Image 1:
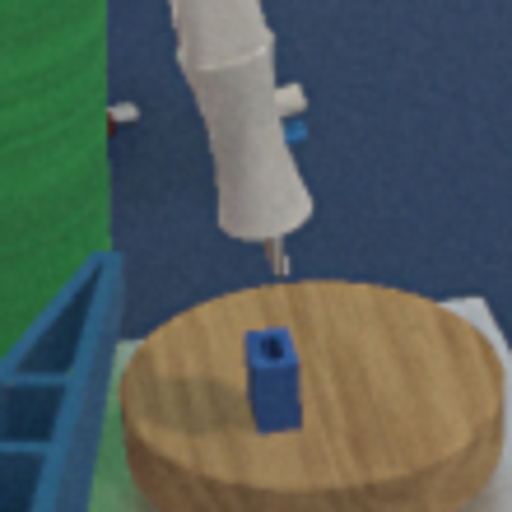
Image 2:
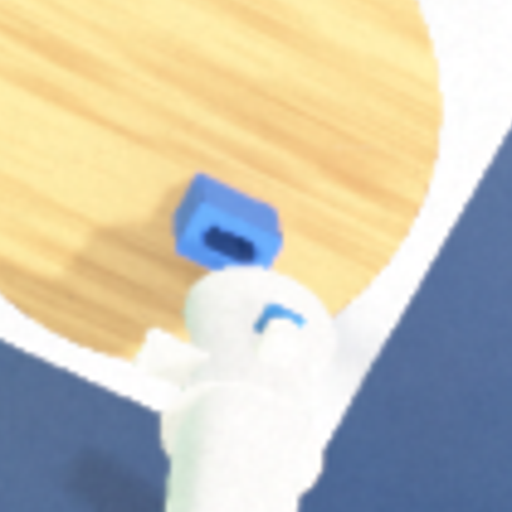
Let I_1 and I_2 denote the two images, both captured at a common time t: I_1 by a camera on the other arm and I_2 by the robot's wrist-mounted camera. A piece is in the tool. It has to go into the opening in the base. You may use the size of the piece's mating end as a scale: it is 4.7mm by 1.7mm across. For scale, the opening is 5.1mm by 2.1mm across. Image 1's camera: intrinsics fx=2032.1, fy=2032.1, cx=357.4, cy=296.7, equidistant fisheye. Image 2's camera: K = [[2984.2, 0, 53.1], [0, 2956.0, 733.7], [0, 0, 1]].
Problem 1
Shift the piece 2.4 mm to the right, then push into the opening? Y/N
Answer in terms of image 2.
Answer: No. That move goes the wrong way. Tilt the piece's rear end 8.5 degrees to the right and 5.2 degrees nearer to the camera, pivoting on its leading end. Shift the piece 2.4 mm to the left. Then push it straight in.
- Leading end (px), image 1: (280, 276)
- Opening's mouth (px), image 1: (271, 347)
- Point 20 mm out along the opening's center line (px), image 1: (262, 188)
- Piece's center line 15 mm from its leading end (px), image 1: (250, 152)
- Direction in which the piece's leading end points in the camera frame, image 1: [0.20, 0.86, 0.46]
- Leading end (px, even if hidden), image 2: (265, 284)
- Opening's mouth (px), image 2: (229, 246)
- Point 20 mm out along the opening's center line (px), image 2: (243, 326)
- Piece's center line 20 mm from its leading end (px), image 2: (248, 397)
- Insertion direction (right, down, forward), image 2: [0.00, -0.47, 0.88]
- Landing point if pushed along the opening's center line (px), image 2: (257, 245)
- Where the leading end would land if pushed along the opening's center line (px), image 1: (284, 355)
